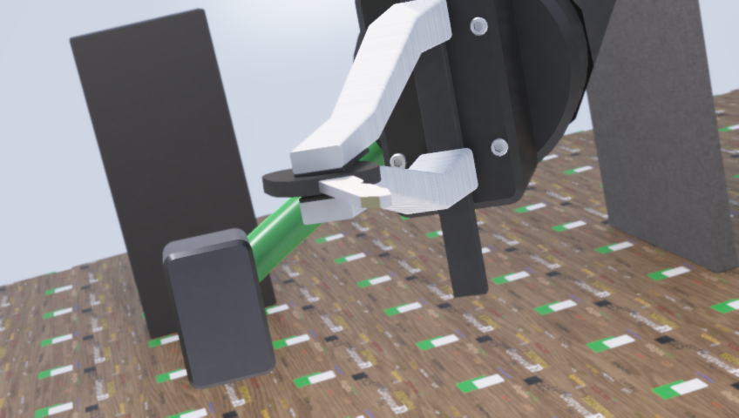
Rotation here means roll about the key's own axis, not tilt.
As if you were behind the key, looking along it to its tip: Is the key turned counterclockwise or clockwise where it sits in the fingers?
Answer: Counterclockwise
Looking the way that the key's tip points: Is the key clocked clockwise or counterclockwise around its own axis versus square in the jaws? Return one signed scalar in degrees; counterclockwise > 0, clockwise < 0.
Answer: 4.1
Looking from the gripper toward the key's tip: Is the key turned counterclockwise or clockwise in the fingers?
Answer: Counterclockwise
